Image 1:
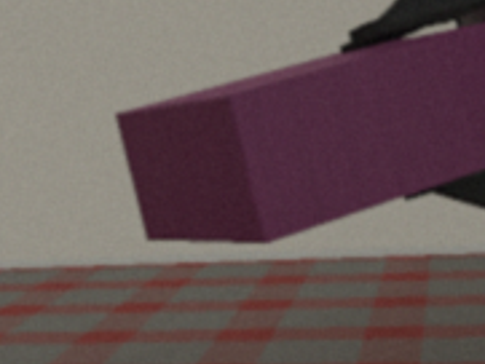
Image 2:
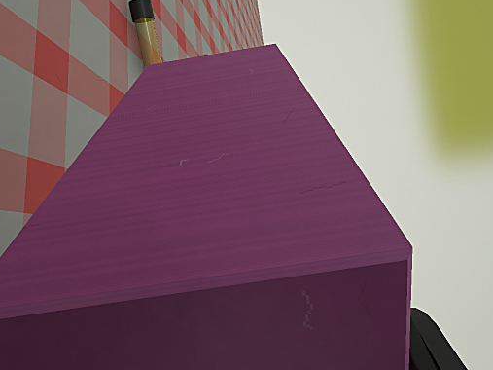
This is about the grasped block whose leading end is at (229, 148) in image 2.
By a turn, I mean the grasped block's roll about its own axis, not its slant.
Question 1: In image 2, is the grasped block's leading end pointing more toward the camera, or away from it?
away

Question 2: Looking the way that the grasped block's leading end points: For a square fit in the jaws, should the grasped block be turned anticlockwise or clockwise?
clockwise
